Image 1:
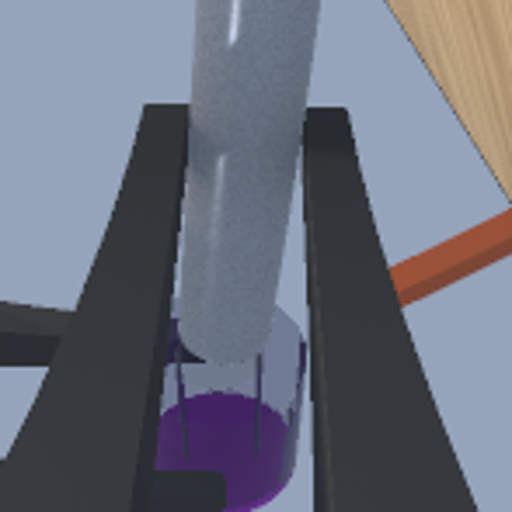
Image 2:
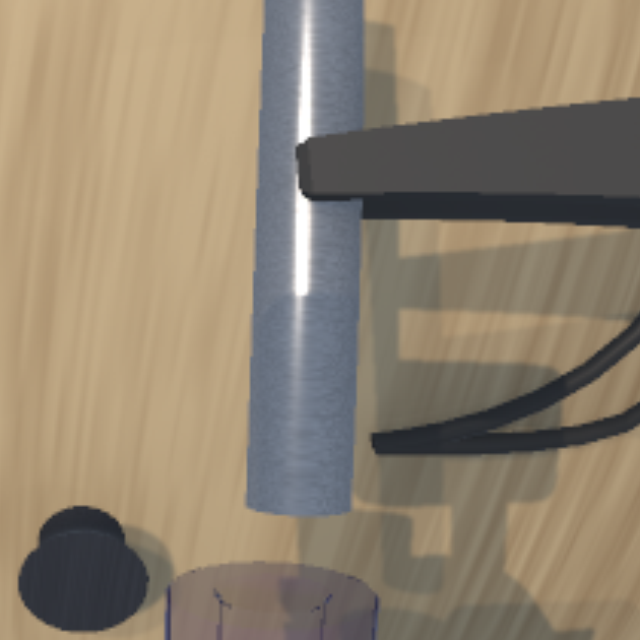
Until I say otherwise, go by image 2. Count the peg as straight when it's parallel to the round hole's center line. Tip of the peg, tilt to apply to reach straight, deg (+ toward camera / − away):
-4°
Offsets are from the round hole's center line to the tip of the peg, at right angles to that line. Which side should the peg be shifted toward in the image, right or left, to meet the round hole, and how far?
Left, 3 mm
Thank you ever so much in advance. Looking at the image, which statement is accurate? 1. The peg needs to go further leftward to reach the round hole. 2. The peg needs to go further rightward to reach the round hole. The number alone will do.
1
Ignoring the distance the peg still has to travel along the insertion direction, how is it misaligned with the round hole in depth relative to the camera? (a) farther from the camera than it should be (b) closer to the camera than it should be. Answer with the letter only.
a
